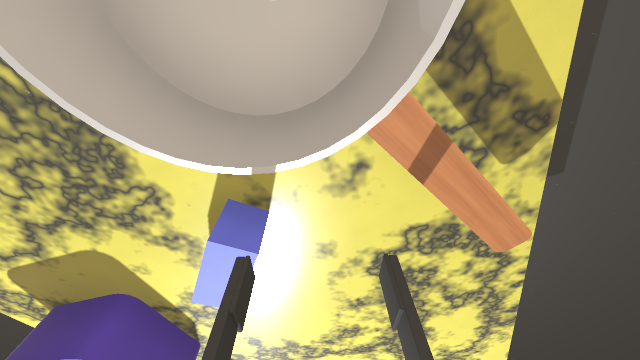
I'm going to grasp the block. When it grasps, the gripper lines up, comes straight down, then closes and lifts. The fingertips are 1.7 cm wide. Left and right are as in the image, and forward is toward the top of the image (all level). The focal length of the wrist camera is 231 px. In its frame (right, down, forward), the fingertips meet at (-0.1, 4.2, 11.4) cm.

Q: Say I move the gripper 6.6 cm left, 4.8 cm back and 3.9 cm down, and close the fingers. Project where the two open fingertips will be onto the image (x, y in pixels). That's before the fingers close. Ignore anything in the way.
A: (185, 262) and (270, 261)

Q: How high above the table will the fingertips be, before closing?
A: 2.3 cm

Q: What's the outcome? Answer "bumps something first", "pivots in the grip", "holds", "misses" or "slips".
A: holds

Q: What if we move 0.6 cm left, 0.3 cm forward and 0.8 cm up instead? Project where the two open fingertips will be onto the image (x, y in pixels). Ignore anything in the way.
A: (235, 278) and (372, 276)

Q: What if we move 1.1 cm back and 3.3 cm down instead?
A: (267, 232) and (366, 231)

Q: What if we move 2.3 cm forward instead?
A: (244, 233) and (388, 231)

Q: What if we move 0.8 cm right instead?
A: (268, 266) and (396, 264)

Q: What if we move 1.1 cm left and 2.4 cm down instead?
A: (242, 231) and (351, 229)

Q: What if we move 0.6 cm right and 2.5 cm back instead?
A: (271, 294) and (384, 293)

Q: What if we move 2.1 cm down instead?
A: (261, 234) and (372, 233)
